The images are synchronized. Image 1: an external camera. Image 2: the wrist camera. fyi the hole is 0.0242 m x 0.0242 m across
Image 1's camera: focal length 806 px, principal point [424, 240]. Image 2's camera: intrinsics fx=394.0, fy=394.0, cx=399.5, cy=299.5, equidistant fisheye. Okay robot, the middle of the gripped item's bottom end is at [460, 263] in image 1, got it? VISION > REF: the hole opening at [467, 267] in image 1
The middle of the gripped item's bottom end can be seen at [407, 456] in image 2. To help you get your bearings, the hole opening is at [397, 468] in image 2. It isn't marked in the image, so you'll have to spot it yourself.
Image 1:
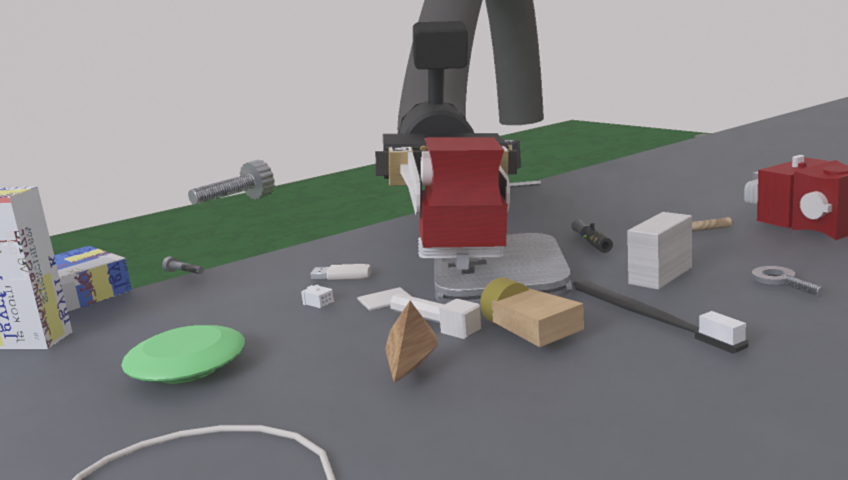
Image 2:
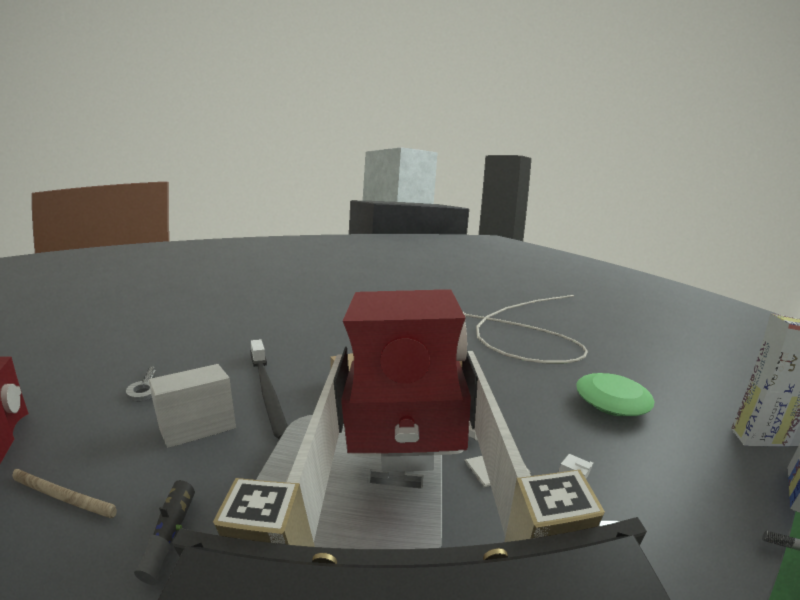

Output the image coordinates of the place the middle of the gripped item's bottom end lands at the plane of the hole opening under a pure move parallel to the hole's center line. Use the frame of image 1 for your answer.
[461, 270]

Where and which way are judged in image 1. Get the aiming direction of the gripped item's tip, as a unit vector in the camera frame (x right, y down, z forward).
[-0.01, 0.96, 0.30]

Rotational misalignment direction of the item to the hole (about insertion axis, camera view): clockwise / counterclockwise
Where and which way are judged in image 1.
counterclockwise

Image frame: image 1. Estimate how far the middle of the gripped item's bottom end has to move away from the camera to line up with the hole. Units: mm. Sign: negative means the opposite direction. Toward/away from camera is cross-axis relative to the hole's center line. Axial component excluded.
4.6

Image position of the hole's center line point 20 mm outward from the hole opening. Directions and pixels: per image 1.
[465, 237]

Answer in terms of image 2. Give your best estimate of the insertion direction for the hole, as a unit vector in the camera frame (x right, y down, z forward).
[-0.07, 0.96, 0.28]

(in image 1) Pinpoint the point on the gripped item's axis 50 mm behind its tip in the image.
[462, 187]

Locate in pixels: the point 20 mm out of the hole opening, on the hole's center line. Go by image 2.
[400, 435]

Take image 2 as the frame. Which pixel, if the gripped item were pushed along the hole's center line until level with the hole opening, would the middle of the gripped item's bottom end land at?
[406, 463]

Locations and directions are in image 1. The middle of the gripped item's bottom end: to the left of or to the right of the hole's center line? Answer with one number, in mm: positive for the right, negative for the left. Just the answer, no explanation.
-4.3

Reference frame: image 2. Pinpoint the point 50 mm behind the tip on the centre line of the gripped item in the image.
[405, 364]

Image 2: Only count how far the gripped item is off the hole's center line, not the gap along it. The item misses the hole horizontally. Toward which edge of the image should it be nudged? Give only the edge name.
left

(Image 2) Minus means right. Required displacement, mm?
4.4 mm
